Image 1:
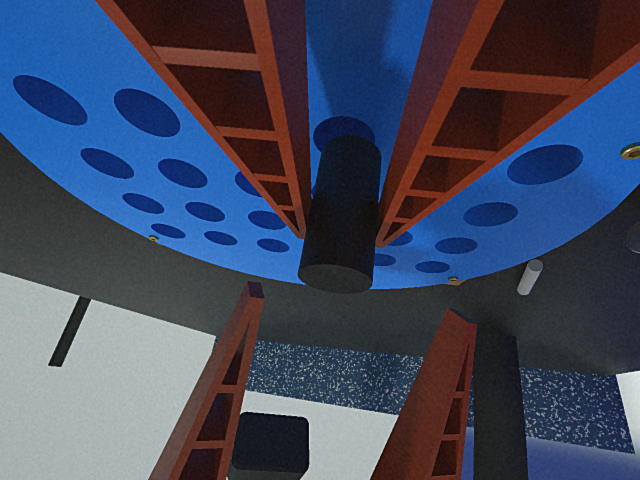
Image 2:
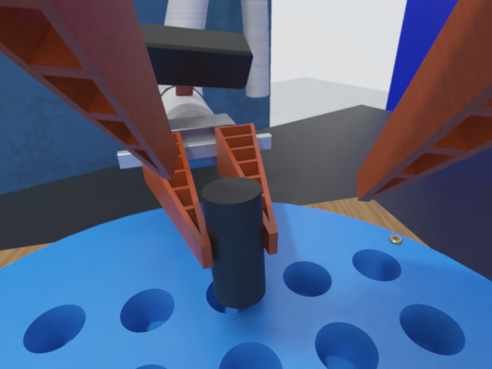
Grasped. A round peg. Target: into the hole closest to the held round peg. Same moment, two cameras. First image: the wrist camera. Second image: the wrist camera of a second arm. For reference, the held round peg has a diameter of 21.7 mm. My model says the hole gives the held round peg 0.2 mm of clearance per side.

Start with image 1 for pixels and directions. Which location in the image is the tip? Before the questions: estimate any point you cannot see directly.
(350, 158)
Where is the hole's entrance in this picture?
(343, 140)
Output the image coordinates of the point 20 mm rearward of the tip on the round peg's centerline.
(344, 204)
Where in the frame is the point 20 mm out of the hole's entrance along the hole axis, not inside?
(337, 186)
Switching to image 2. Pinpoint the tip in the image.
(240, 288)
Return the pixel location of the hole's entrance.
(231, 292)
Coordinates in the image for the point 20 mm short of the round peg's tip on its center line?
(236, 250)
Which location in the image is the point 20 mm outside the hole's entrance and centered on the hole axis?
(228, 257)
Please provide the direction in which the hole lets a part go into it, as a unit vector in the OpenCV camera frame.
[0.03, 0.88, 0.48]
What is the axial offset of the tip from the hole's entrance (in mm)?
5
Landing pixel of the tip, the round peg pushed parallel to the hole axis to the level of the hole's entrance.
(240, 296)
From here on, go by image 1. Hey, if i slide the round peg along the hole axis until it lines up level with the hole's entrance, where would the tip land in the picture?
(352, 147)
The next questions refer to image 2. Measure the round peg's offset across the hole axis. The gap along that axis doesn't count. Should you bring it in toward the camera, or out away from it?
Out away from it
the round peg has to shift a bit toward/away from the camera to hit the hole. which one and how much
away, 3 mm
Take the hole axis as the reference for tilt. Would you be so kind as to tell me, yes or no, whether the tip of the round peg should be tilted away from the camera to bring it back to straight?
Yes
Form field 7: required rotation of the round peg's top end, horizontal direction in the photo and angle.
Right, 2°
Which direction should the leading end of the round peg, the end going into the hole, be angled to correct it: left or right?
left
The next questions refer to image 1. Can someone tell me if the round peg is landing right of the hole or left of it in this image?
It's landing right of it.
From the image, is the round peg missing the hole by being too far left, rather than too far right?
No
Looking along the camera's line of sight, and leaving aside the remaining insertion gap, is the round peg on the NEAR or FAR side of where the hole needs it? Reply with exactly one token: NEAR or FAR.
FAR
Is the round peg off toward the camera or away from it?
away
